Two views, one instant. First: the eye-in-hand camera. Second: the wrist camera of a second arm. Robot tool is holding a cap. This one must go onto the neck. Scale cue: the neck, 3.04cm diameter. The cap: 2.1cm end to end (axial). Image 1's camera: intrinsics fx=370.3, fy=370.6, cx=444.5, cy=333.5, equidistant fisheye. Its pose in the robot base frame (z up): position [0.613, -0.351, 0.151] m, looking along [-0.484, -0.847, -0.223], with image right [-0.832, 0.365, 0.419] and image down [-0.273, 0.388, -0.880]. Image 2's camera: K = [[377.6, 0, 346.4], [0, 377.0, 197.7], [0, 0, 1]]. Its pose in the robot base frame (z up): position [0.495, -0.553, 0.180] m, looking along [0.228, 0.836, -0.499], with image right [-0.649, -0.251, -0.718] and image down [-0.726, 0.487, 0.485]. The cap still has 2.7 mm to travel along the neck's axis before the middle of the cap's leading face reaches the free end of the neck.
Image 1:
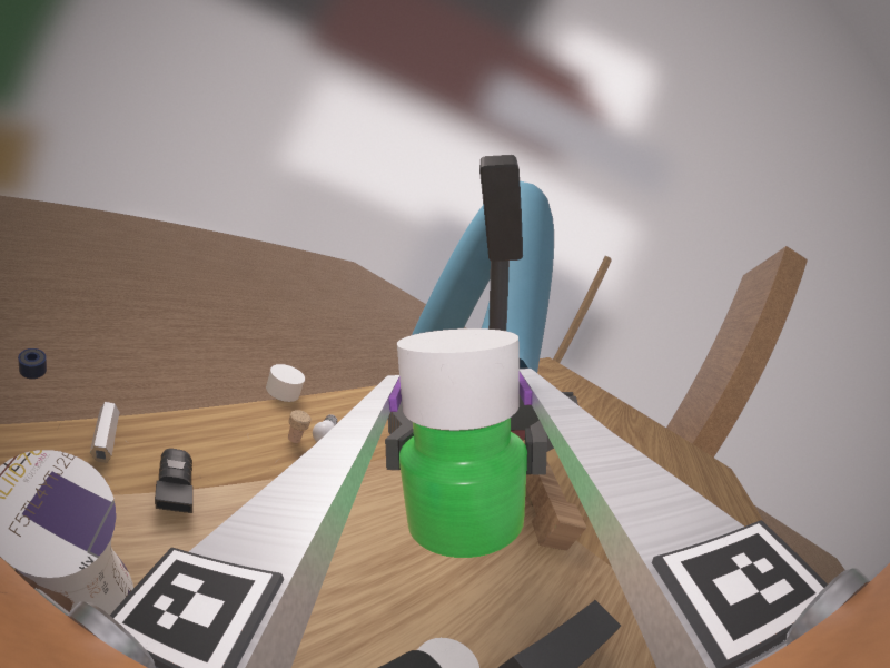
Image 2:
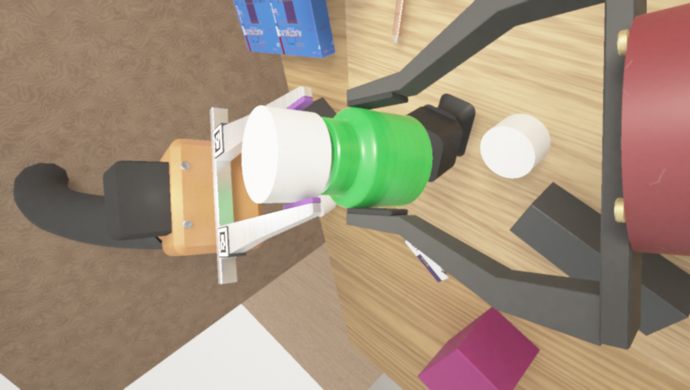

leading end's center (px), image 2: [308, 157]
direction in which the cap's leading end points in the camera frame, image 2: [0.83, -0.01, 0.56]
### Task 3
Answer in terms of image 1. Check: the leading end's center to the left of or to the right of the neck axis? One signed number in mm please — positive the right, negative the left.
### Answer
0.0
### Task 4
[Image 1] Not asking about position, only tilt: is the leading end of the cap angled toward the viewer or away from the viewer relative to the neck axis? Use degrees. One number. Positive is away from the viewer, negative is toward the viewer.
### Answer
0
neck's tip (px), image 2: [317, 156]
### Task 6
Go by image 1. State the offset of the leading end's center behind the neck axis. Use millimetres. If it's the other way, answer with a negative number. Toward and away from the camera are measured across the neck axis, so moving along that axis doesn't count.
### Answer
-2.4
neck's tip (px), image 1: [461, 411]
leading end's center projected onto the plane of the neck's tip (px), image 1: [461, 414]
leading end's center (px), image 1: [460, 406]
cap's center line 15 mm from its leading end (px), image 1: [458, 357]
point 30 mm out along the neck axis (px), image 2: [241, 152]
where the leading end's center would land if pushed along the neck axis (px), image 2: [314, 158]
